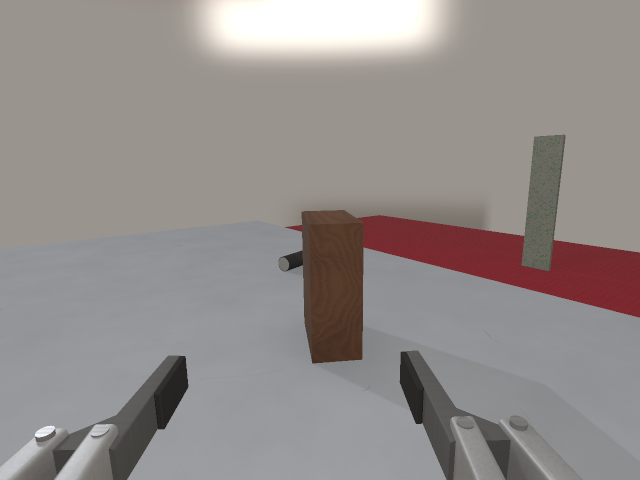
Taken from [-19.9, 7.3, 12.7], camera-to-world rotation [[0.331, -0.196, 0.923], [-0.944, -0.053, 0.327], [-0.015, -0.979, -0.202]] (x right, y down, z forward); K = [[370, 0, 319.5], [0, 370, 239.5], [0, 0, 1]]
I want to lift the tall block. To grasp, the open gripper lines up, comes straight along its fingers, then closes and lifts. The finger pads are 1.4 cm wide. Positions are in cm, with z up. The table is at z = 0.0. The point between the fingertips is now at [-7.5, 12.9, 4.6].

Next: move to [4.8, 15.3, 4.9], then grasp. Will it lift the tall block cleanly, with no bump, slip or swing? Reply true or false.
true

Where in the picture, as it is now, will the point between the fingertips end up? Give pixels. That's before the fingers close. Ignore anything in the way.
[329, 273]
